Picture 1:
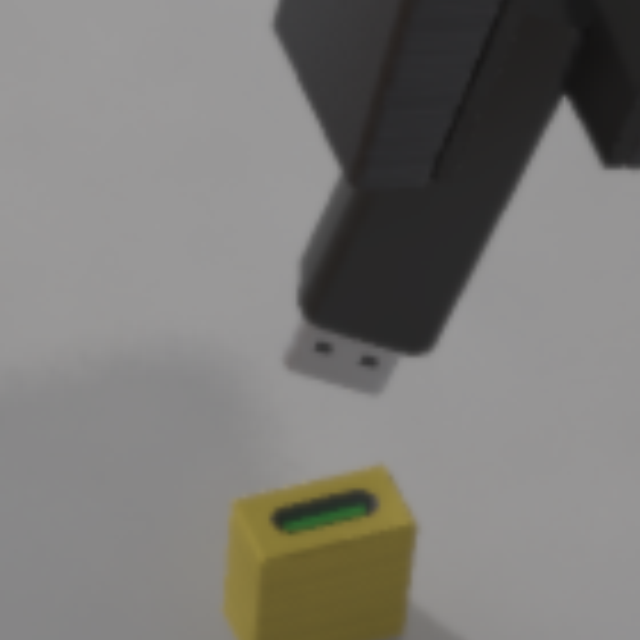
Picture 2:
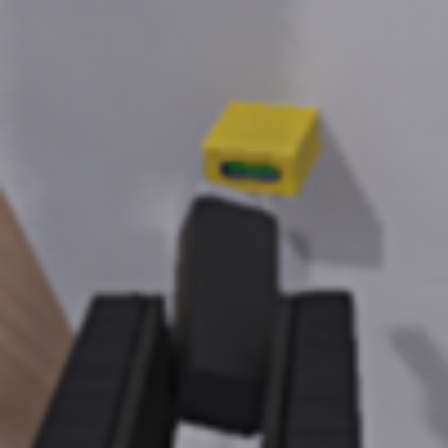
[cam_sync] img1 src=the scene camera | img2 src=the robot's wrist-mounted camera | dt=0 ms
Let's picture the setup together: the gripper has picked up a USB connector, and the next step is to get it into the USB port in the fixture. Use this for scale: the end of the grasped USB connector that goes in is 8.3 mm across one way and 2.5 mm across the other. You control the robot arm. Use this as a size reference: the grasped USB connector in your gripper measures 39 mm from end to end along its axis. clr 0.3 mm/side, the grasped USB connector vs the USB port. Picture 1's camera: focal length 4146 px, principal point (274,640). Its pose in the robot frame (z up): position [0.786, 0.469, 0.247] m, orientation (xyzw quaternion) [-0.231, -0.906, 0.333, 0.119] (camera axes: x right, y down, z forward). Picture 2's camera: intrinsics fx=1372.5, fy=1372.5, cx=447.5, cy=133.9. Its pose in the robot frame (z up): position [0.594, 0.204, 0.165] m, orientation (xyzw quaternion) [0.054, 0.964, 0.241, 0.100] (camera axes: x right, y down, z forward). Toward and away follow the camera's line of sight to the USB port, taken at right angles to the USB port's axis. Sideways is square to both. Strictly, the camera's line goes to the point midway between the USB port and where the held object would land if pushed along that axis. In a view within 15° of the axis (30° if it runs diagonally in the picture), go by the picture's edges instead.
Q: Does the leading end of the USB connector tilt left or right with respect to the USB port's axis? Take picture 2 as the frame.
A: Left
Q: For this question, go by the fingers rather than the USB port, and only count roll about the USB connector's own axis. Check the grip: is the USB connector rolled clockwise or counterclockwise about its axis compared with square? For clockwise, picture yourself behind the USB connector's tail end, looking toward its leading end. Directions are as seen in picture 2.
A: Clockwise
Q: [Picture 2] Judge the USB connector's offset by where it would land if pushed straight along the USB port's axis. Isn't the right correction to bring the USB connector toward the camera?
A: No
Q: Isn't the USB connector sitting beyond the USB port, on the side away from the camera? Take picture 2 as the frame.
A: No
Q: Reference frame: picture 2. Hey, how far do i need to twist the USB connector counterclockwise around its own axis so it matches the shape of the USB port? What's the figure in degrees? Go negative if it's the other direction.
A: 24
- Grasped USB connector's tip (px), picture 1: (331,375)
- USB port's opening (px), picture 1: (324,511)
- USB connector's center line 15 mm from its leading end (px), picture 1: (403,230)
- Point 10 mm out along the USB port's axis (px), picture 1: (334,421)
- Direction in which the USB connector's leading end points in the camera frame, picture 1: [-0.34, 0.67, 0.66]
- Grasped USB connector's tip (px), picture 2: (229,196)
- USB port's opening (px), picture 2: (249,172)
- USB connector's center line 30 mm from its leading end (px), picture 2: (225,349)
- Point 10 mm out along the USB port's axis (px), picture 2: (227,211)
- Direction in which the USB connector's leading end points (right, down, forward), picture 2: [-0.12, -0.51, 0.85]
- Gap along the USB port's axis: 11 mm
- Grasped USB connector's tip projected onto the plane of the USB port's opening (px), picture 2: (255,151)
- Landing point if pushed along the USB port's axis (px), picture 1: (321,479)
